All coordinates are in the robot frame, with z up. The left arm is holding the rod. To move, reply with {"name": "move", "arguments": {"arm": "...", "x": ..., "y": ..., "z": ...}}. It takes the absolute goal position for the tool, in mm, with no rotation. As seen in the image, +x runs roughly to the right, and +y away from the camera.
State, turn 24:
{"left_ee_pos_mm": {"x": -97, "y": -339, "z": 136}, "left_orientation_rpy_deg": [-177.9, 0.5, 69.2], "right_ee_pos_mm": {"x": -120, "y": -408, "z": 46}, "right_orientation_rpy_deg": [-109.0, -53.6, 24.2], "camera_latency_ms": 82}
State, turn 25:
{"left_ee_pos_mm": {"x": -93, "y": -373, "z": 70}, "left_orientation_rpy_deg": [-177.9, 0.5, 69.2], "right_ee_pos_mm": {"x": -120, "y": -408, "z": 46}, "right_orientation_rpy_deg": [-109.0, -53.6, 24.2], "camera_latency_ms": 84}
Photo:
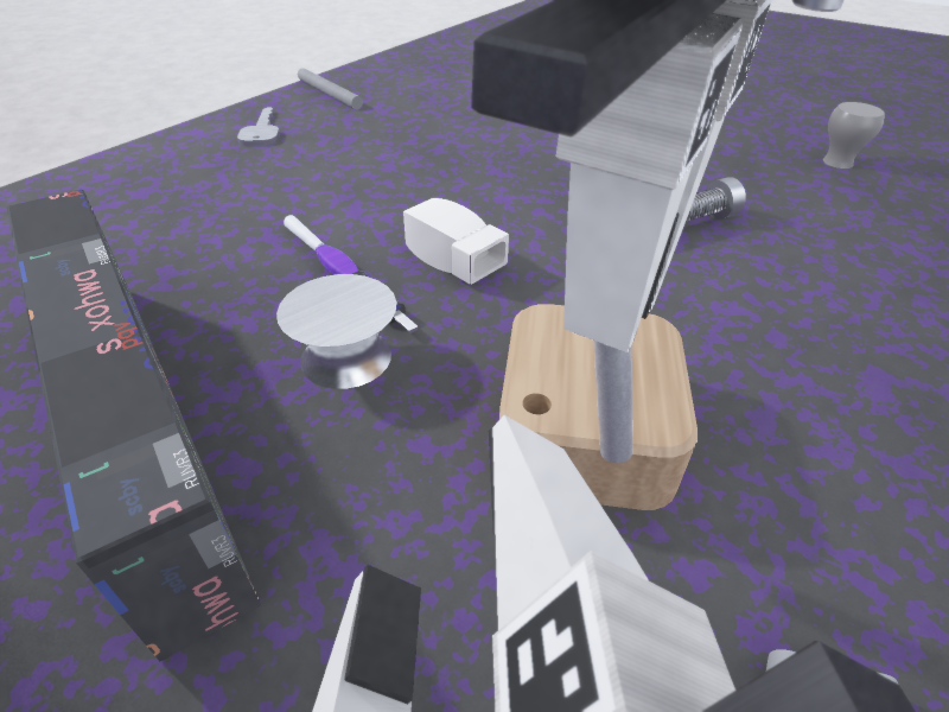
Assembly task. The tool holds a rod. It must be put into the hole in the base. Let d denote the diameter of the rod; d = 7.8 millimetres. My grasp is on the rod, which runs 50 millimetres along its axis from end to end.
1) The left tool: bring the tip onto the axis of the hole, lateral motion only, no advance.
{"name": "move", "arguments": {"arm": "left", "x": -113, "y": -355, "z": 70}}

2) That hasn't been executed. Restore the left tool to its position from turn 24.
{"name": "move", "arguments": {"arm": "left", "x": -97, "y": -339, "z": 136}}
